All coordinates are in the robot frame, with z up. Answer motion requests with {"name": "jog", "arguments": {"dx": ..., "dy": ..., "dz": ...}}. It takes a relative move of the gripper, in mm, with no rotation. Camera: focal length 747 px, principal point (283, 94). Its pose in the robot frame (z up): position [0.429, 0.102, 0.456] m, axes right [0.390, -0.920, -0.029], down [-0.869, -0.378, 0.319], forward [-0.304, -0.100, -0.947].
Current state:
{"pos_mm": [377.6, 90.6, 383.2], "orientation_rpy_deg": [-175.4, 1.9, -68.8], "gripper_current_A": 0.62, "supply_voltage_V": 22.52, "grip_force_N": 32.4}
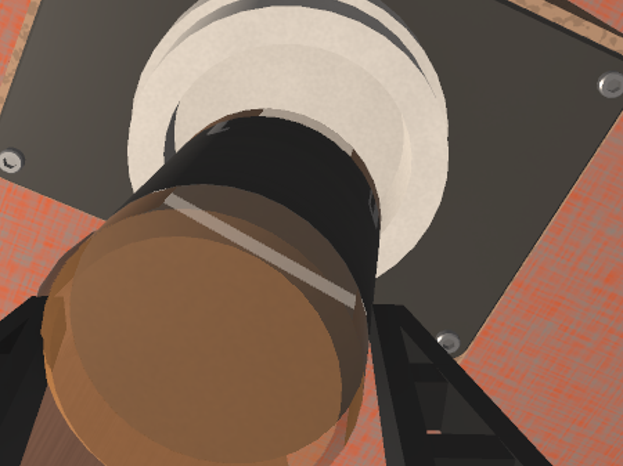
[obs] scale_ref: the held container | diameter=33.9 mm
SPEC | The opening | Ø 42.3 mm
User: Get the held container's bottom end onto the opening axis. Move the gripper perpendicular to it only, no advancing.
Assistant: {"name": "jog", "arguments": {"dx": 3.1, "dy": -0.8, "dz": 0.0}}
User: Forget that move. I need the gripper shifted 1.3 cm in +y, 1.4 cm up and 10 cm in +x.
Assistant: {"name": "jog", "arguments": {"dx": 100.0, "dy": 13.0, "dz": 14.0}}
